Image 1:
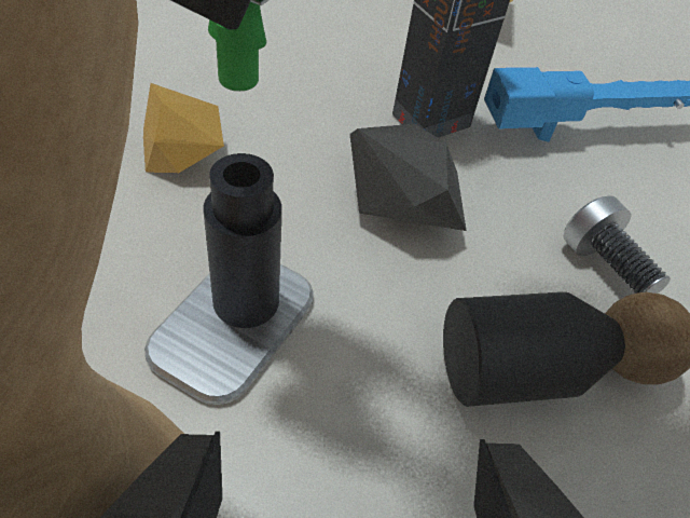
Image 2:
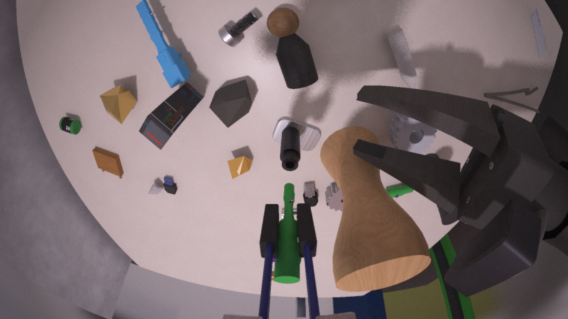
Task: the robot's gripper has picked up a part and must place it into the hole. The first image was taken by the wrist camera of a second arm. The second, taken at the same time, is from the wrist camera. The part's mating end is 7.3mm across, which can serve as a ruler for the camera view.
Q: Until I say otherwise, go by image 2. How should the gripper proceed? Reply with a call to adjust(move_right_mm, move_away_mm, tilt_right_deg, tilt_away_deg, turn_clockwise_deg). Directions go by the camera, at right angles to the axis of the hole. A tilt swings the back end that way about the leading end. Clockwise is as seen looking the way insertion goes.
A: adjust(0.2, 0.0, 0, 0, 0)
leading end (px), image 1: (238, 79)
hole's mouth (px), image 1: (241, 174)
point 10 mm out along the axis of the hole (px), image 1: (240, 136)
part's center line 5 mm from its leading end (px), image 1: (237, 55)
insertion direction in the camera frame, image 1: [-0.10, 0.63, 0.77]
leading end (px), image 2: (289, 186)
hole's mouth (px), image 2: (290, 165)
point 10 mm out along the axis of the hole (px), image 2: (289, 173)
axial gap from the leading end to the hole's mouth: 23.1 mm
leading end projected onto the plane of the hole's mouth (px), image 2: (289, 165)
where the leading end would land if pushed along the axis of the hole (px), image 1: (242, 173)
